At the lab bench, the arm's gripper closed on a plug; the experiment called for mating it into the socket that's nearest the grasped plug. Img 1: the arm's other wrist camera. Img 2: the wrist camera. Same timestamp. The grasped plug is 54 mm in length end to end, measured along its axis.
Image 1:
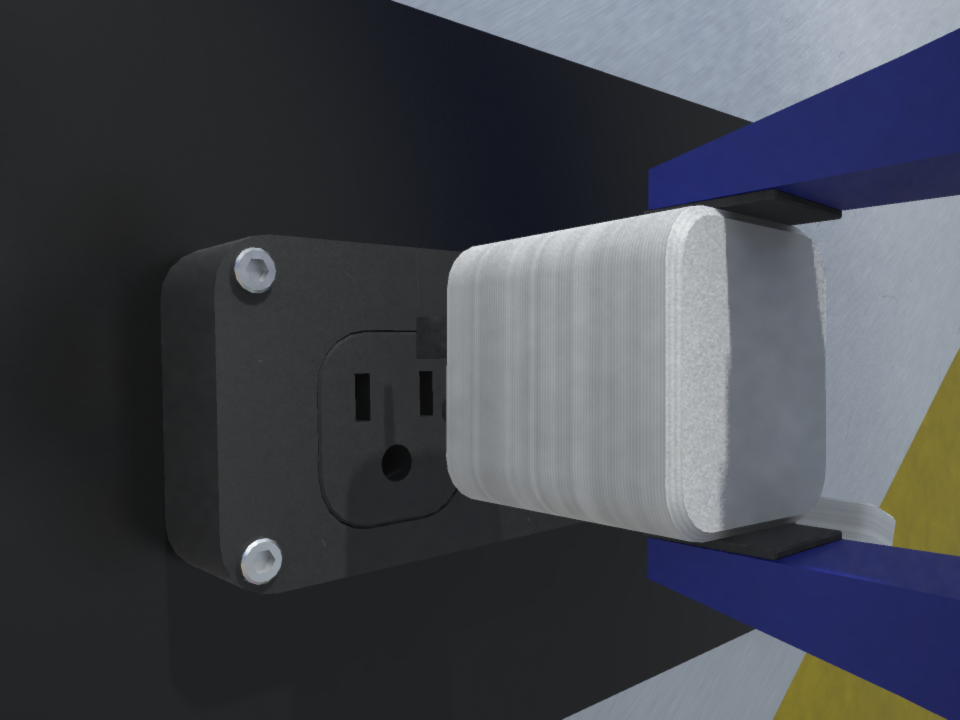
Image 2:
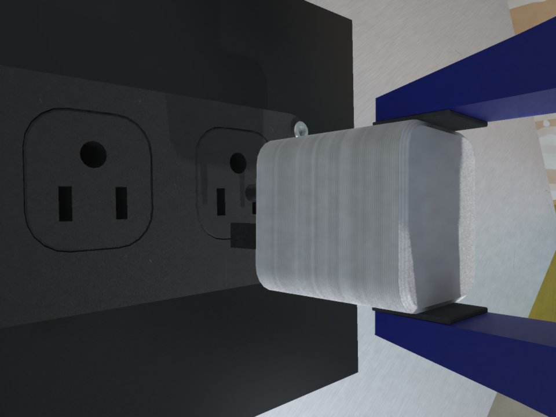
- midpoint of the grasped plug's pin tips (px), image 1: [451, 372]
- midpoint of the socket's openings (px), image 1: [396, 426]
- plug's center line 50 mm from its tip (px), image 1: [731, 373]
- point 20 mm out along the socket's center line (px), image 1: [478, 434]
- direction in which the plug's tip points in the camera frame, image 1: [-0.64, 0.01, 0.77]
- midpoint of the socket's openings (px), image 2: [238, 183]
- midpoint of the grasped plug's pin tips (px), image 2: [250, 214]
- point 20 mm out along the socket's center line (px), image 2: [287, 180]
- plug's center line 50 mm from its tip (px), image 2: [427, 216]
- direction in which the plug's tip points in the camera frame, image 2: [-0.71, 0.00, 0.70]
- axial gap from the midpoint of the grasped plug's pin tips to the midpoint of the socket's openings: 9.6 mm
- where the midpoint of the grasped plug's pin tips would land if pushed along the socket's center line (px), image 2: [228, 214]
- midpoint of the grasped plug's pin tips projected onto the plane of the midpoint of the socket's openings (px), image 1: [414, 372]
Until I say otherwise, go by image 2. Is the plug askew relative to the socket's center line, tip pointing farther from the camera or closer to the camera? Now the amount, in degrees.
closer, 2 deg
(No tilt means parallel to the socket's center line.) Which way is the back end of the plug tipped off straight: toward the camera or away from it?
The back end is tipped away from the camera.
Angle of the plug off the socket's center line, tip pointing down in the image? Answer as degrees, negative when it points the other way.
0
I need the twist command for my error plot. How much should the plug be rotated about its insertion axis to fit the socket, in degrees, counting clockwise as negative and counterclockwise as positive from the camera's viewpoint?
2°
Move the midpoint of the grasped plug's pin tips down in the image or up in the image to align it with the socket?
up
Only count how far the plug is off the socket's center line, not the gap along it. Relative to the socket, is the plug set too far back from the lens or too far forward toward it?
Too far forward toward the lens, 4.2 mm.
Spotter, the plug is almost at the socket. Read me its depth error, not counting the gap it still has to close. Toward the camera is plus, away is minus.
+4.2 mm
